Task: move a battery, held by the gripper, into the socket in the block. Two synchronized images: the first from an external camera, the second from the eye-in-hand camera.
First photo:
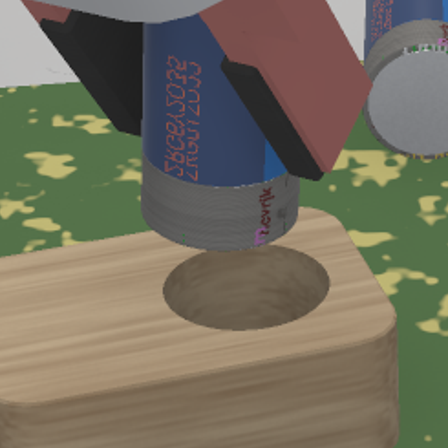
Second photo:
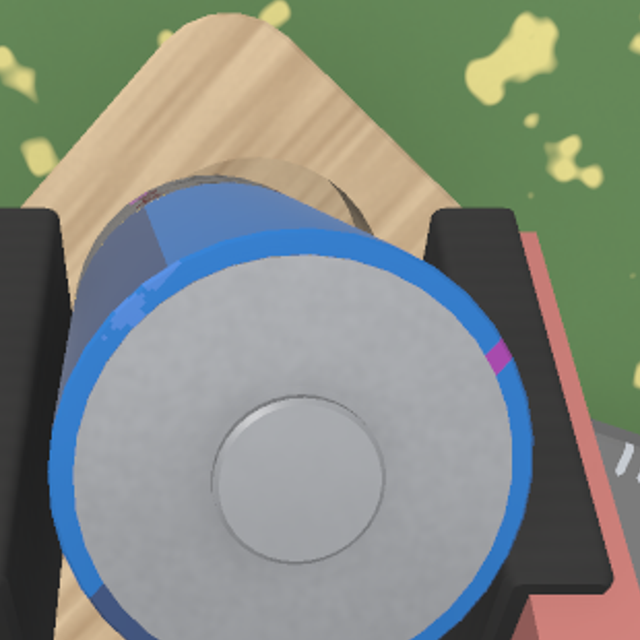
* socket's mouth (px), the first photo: x=246, y=285
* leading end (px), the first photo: x=219, y=210
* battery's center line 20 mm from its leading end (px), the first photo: x=223, y=104
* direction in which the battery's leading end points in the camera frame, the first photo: [-0.03, 0.85, 0.53]
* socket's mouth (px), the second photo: x=253, y=290
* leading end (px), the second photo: x=211, y=312
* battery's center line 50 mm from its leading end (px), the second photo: x=296, y=476
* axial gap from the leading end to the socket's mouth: 13.1 mm
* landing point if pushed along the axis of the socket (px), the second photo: x=211, y=288
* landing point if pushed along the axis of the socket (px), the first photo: x=224, y=278

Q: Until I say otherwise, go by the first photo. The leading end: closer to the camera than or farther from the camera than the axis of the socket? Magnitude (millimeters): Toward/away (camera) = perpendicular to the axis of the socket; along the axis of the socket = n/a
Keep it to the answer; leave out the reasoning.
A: farther, 2.7 mm

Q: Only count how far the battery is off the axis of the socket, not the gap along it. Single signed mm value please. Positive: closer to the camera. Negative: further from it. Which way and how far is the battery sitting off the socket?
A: -2.7

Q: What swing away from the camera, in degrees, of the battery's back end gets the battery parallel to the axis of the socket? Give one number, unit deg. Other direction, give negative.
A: 2

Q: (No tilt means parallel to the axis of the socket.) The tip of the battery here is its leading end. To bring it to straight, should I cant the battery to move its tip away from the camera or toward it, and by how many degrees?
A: Tip toward the camera, 2°

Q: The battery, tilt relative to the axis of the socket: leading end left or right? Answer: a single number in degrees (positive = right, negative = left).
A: -5

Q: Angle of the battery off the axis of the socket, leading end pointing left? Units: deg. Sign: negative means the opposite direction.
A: 5

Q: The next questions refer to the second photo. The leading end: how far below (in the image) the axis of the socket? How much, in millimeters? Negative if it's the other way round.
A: -0.2

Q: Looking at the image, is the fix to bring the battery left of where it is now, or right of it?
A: The fix is to bring it right.
